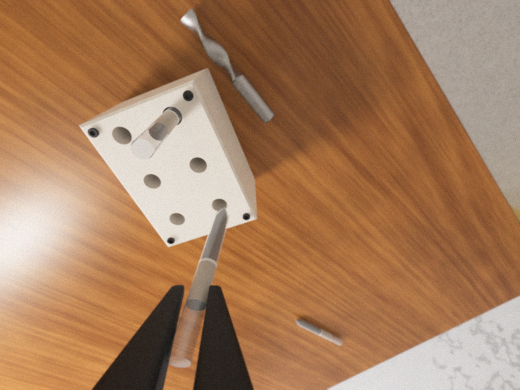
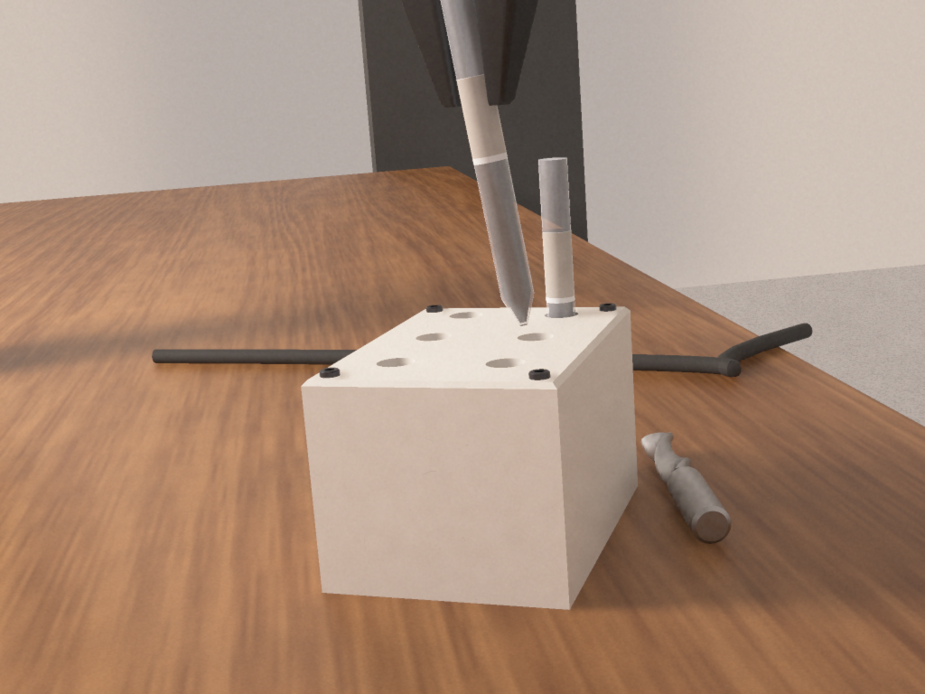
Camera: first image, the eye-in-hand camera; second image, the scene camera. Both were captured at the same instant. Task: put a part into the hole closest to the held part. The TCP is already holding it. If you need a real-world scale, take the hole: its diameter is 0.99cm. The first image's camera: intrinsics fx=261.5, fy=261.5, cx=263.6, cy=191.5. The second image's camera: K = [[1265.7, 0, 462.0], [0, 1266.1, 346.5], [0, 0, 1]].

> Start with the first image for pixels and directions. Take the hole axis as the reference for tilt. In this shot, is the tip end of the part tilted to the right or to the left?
It's tilted to the right.

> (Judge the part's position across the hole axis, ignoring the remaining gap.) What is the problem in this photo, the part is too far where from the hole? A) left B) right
B

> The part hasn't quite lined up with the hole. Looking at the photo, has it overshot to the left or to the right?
It has overshot to the right.

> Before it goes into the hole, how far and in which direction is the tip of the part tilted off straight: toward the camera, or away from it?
5° toward the camera

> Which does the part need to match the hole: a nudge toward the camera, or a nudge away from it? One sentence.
It needs a nudge away from the camera.

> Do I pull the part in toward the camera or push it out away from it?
Push it out away from the camera, 4 mm.
